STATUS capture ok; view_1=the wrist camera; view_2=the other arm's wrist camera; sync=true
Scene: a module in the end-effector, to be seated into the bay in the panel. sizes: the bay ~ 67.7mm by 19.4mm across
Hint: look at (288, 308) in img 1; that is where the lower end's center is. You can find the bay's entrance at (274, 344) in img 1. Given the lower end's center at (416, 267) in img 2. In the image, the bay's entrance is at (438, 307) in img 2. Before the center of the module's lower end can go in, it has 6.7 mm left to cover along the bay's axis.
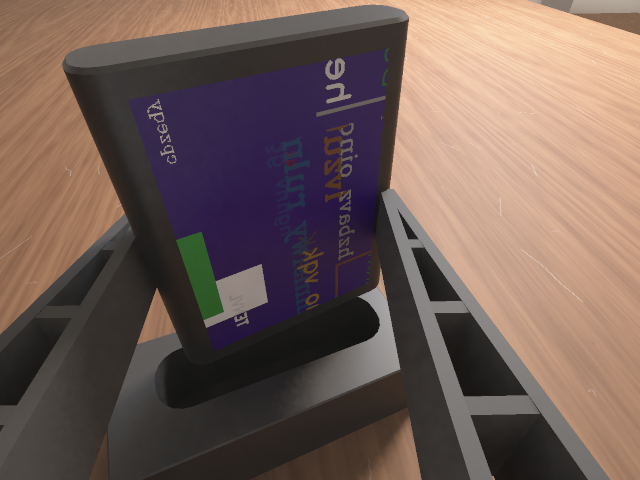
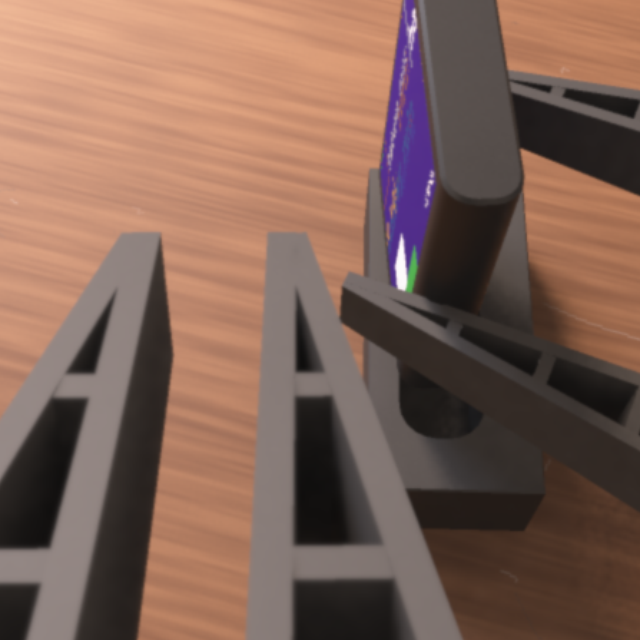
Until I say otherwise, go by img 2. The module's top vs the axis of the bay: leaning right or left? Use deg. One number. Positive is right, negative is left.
1
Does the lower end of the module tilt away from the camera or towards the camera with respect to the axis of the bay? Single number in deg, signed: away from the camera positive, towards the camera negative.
2
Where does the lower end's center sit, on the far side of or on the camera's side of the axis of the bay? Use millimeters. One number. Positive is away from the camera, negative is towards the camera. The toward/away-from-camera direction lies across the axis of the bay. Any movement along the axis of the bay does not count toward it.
5.4
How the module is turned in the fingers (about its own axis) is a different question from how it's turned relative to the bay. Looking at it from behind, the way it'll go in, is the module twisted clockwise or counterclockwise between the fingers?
counterclockwise
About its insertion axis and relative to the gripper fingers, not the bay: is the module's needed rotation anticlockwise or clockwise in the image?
clockwise
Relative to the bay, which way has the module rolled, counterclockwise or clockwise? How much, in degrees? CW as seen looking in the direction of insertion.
5° counterclockwise
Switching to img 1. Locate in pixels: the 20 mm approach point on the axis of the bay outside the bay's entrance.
(270, 298)
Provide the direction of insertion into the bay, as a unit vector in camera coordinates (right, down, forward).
[-0.02, 0.77, 0.64]
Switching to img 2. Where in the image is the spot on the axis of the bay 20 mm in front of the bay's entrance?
(449, 261)
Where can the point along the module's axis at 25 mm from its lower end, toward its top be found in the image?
(429, 209)
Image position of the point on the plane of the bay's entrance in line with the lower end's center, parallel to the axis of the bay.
(413, 282)
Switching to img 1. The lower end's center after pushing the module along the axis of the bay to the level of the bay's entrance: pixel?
(288, 323)
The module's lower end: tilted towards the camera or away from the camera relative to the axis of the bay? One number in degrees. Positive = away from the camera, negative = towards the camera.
1
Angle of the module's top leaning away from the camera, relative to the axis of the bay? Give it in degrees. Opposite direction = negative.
-1
